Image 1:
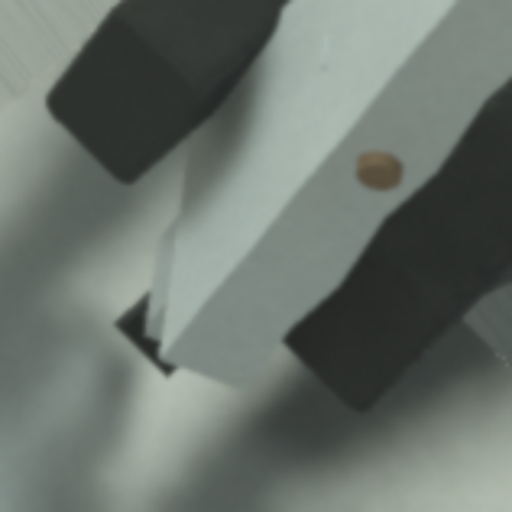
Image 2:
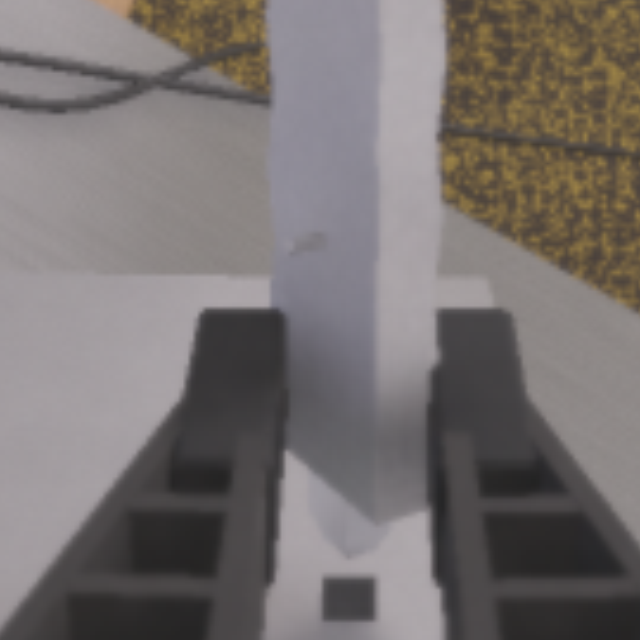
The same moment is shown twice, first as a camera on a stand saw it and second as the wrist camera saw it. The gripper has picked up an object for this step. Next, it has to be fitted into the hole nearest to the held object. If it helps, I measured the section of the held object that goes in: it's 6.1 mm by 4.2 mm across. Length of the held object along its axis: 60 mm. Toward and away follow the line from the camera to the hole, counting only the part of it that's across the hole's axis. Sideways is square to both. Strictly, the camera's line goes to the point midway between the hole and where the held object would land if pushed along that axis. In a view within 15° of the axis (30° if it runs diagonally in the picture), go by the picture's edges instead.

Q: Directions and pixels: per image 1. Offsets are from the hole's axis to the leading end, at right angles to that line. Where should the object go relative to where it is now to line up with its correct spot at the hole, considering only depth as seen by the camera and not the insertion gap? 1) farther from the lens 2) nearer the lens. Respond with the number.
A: 1
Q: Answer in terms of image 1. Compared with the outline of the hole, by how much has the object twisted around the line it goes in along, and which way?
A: Anticlockwise, 31°.
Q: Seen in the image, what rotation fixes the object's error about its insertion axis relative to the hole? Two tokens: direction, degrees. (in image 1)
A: clockwise 31
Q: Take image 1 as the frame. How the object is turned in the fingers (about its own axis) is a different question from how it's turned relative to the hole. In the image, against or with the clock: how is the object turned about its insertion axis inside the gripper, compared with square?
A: against the clock
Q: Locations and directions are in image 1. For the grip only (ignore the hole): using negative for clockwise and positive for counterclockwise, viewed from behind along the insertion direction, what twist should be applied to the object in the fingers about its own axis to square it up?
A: -31°
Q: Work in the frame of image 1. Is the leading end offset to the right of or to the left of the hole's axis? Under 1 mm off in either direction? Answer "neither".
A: neither
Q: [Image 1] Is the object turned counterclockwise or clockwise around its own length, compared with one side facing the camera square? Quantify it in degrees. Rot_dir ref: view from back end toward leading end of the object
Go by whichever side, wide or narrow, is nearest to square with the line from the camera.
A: counterclockwise, 25°
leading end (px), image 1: [168, 316]
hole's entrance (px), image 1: [170, 322]
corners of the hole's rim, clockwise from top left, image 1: [112, 323], [174, 267], [228, 321], [167, 378]
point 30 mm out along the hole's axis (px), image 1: [398, 45]
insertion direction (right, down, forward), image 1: [-0.31, 0.64, 0.70]
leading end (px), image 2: [349, 544]
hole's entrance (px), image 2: [348, 597]
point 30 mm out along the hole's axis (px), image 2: [350, 252]
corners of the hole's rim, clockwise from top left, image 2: [321, 576], [375, 576], [376, 620], [320, 619]
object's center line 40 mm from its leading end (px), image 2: [351, 64]
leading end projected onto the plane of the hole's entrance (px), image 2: [349, 579]
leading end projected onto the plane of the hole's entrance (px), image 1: [144, 346]
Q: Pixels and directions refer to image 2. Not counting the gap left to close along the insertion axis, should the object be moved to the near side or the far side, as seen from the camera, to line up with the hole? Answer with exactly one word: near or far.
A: near
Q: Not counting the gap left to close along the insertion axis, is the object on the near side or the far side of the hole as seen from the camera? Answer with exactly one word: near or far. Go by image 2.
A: far
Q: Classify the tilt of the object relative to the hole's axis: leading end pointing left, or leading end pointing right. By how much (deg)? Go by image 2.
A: 0°
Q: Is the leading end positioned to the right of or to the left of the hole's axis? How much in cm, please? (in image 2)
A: 0.00 cm
